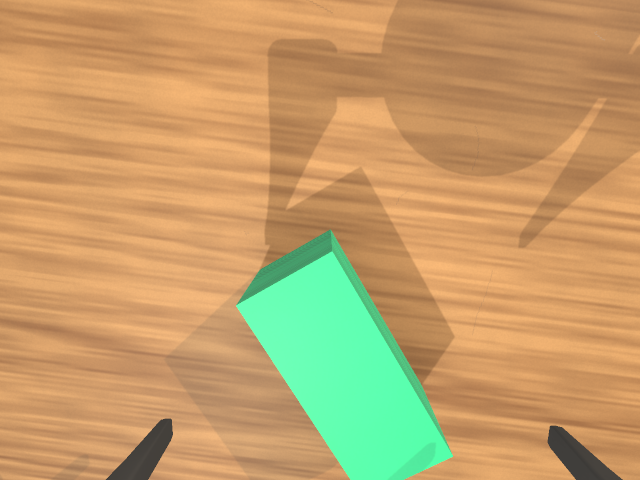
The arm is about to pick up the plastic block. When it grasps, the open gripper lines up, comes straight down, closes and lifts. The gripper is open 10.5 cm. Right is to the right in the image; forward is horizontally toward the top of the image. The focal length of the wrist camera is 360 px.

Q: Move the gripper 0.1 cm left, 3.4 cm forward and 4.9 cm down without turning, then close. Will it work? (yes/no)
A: no

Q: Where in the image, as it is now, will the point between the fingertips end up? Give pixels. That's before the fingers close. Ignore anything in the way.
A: [347, 265]

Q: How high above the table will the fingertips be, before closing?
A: 1.9 cm

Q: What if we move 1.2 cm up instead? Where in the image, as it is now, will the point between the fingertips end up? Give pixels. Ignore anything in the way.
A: [363, 464]

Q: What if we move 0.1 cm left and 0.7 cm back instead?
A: [353, 452]
